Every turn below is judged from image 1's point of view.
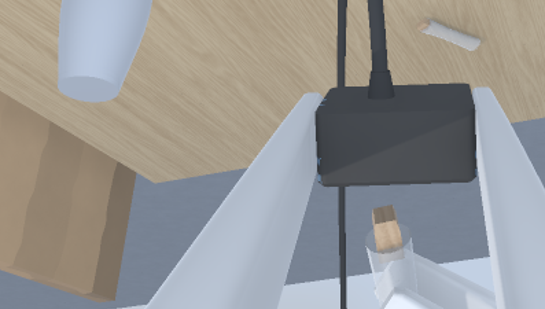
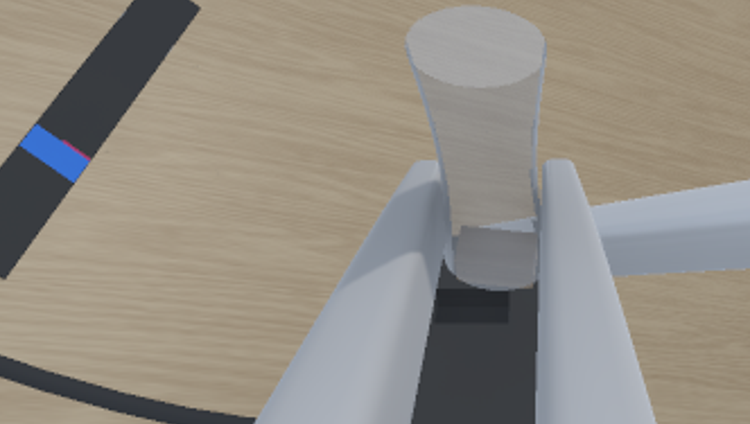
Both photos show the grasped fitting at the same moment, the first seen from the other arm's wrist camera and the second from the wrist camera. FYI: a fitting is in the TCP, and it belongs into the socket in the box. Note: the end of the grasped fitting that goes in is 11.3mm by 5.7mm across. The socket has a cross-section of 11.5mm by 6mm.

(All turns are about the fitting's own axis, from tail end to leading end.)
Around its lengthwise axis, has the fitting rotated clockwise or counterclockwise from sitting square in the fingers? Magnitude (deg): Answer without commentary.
Counterclockwise, 7 degrees
